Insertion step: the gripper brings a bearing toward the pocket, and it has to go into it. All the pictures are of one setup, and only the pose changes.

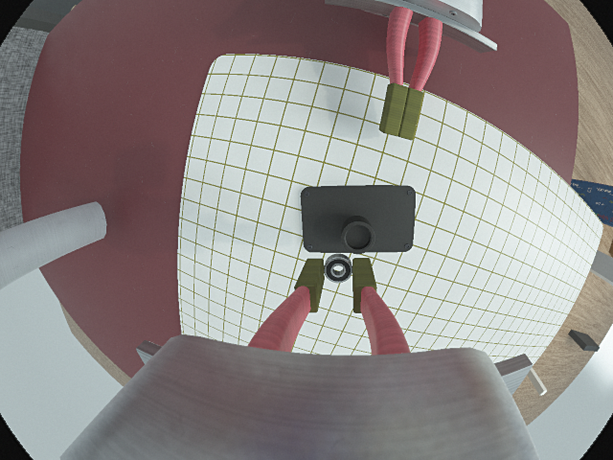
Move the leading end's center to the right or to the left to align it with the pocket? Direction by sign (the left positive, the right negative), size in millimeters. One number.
-13.7

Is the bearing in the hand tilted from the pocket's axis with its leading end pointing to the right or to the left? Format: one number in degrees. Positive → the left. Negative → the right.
2

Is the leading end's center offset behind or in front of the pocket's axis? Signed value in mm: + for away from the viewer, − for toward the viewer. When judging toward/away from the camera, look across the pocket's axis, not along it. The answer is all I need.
9.6
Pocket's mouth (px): (358, 238)
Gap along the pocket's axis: 25.8 mm

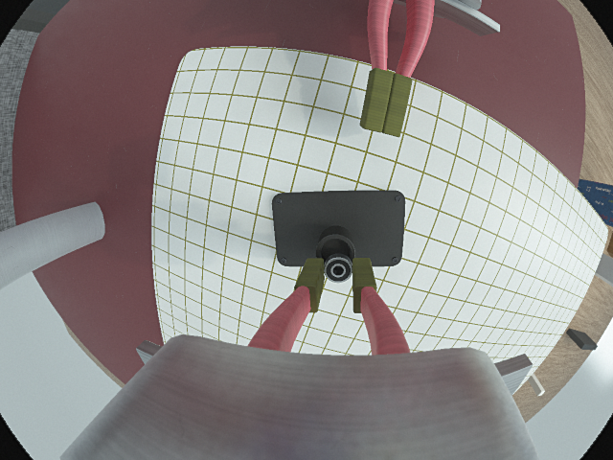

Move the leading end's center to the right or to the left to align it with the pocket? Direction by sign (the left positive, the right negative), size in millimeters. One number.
2.3

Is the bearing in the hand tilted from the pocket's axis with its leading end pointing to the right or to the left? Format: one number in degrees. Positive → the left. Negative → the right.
2

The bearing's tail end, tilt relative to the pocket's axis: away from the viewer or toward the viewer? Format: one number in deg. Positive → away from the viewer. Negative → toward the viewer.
1

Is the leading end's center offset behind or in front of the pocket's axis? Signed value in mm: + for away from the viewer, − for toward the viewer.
7.7
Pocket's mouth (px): (335, 253)
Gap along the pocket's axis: 1.0 mm

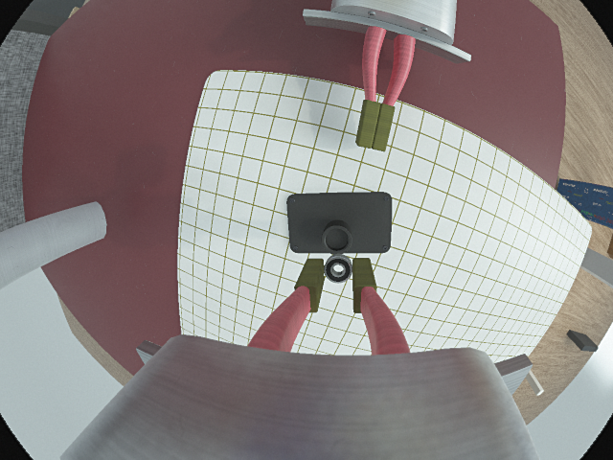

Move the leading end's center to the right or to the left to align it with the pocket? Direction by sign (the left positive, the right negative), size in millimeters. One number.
3.5

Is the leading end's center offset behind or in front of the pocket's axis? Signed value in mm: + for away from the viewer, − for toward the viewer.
3.5
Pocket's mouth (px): (336, 240)

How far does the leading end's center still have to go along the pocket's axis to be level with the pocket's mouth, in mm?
Hard to tell at this size: about 26 to 45 mm. A closer look would help.

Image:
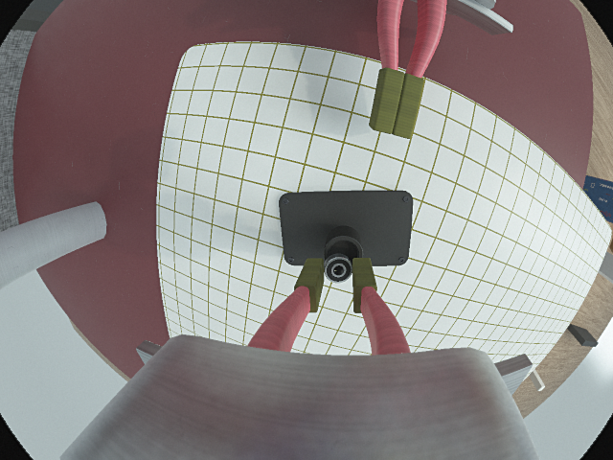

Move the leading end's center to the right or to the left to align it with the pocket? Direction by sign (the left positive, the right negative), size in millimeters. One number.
-3.1

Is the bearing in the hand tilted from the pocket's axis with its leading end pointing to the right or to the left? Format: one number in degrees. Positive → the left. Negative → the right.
9

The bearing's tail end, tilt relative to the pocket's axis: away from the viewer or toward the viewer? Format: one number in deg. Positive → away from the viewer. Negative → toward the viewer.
-4

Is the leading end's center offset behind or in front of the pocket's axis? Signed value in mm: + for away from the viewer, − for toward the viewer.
7.2
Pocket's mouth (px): (343, 254)
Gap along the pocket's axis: 1.6 mm

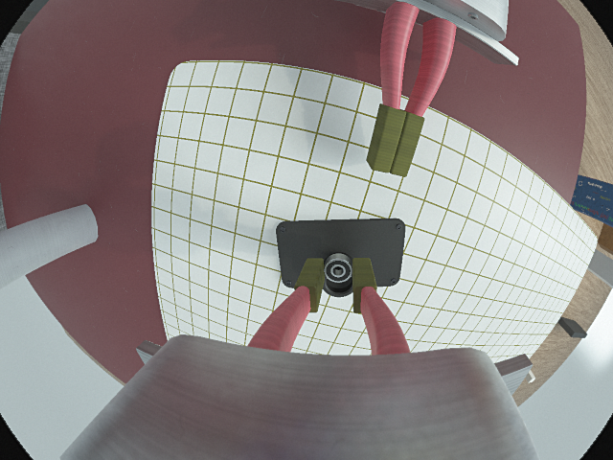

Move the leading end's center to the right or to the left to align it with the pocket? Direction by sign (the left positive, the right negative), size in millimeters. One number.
-0.2

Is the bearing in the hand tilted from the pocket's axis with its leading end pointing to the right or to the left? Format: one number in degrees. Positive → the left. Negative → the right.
-3

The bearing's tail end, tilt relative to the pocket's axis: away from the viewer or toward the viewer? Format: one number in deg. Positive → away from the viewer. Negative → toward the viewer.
3

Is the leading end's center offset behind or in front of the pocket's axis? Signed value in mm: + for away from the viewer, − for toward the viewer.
-14.0
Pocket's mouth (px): (339, 282)
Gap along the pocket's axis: 2.1 mm

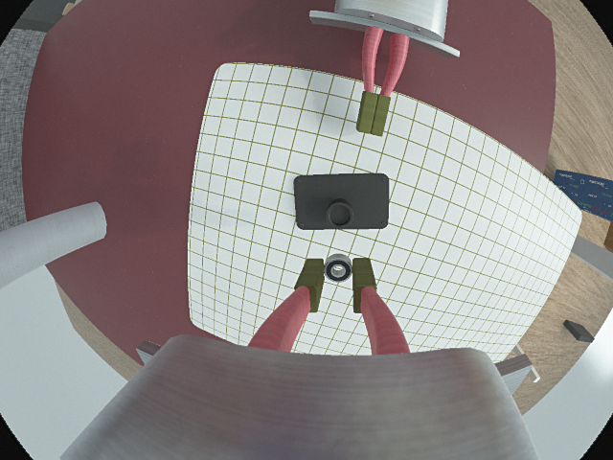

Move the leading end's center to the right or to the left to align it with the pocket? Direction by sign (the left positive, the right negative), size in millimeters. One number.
1.2

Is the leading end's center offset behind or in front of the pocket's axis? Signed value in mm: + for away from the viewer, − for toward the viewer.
14.4
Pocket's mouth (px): (339, 216)

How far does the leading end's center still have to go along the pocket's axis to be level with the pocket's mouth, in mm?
Hard to tell from nearly end-on: about 50 to 70 mm. A side view would help.

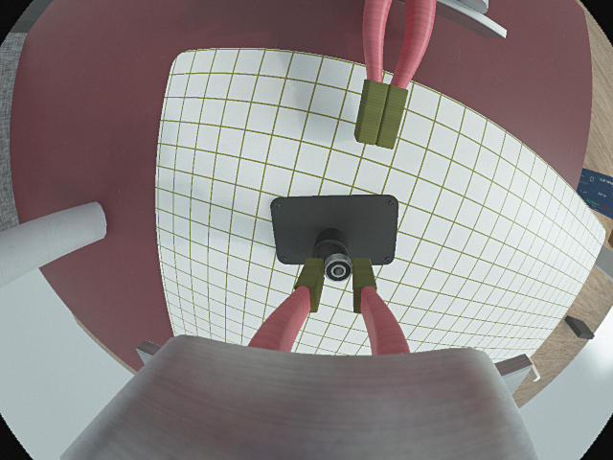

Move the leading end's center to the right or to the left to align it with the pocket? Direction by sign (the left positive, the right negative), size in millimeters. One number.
5.4

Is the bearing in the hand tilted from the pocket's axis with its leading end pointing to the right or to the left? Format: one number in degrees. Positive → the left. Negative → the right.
6

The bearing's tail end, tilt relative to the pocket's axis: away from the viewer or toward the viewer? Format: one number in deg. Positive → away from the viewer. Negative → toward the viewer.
3
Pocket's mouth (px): (330, 257)
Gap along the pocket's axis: 9.7 mm

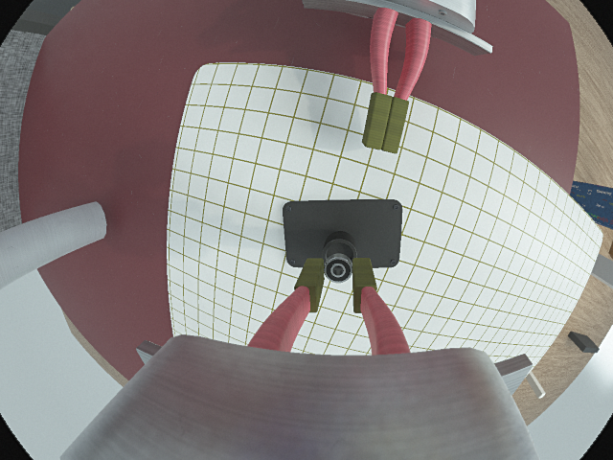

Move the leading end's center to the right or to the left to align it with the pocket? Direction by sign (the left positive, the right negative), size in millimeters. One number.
0.0

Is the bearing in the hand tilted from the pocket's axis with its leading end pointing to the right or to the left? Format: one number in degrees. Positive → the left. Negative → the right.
0

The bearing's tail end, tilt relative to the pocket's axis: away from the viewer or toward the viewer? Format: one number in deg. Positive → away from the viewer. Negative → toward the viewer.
0

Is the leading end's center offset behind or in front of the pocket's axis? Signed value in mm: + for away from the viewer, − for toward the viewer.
0.0
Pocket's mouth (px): (339, 256)
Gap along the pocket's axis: 17.1 mm
